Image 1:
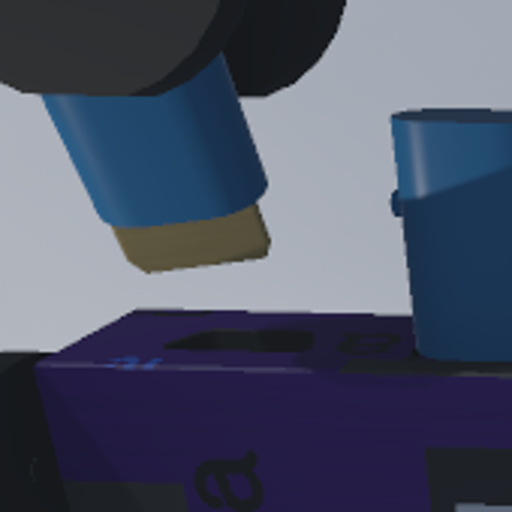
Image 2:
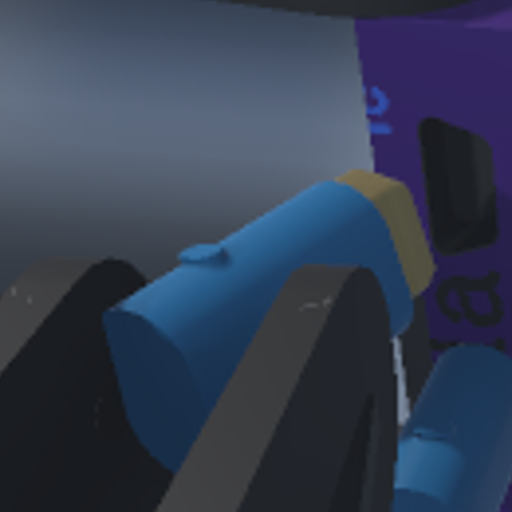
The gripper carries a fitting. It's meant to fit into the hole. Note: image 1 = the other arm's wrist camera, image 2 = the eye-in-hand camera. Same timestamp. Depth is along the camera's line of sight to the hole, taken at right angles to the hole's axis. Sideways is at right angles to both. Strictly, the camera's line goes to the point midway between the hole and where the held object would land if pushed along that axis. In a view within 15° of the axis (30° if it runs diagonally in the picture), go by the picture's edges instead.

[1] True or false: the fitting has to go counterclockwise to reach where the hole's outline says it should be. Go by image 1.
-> False.
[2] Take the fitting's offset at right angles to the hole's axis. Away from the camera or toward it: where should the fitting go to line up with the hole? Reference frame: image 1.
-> Away from it
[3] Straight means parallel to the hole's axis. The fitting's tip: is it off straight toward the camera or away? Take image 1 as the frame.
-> Away, by 17°.
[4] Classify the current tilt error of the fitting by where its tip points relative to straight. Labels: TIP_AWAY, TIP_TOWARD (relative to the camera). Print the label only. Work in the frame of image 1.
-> TIP_AWAY
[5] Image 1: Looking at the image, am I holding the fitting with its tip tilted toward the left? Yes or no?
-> No
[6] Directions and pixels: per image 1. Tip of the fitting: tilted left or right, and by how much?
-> Right by 10°
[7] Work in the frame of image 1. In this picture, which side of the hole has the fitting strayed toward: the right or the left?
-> It has strayed toward the left.
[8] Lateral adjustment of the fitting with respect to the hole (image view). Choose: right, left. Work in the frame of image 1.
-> Right
